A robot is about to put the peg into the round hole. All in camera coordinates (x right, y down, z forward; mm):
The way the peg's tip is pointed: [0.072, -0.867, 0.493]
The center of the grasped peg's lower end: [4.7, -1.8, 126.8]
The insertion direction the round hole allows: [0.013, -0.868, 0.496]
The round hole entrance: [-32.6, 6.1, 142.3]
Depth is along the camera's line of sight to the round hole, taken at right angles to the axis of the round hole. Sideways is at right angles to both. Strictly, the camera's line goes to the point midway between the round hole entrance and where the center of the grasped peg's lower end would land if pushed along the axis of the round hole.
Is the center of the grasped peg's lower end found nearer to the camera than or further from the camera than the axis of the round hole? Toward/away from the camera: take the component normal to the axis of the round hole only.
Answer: Nearer
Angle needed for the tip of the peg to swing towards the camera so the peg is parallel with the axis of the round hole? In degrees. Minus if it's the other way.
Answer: -1
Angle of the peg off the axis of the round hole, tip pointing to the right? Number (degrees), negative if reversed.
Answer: 3
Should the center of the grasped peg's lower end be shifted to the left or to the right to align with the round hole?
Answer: Left
